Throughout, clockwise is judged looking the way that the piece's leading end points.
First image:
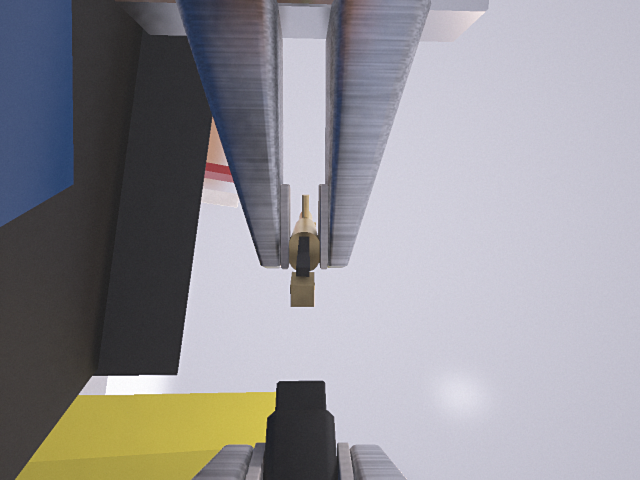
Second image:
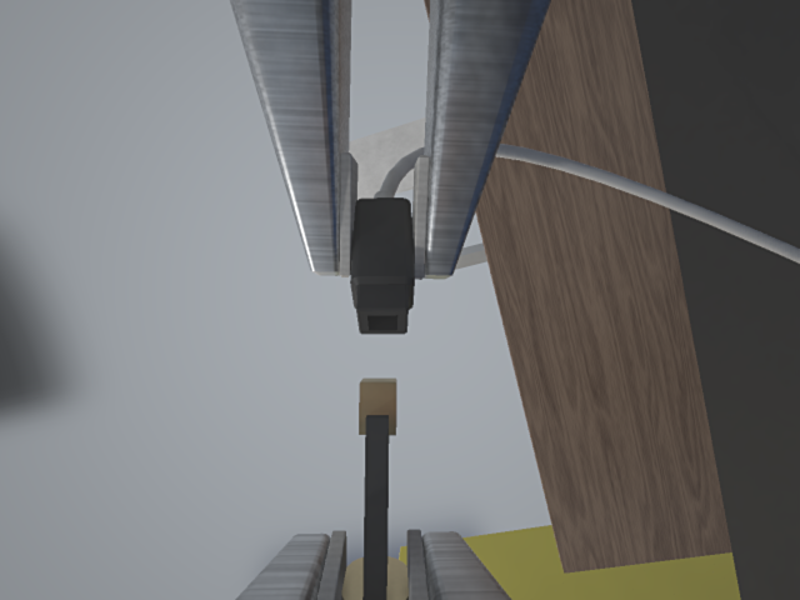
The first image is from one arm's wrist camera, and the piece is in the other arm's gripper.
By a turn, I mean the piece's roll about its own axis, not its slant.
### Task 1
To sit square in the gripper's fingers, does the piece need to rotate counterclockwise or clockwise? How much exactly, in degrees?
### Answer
0°
